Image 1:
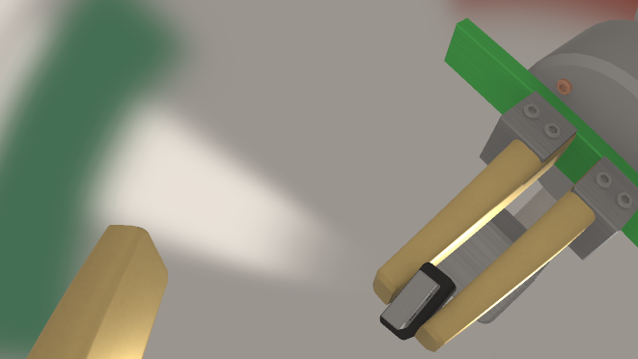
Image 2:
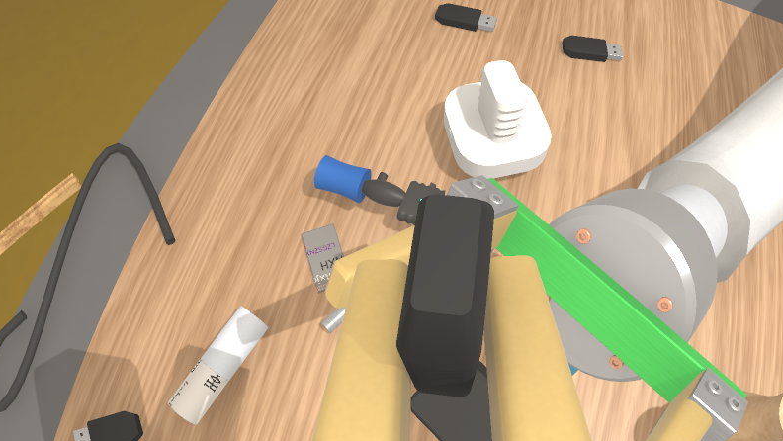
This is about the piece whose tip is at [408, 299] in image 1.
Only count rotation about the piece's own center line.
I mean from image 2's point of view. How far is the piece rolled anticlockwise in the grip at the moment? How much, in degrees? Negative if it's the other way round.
-8

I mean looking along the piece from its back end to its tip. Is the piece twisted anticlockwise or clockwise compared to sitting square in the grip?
clockwise
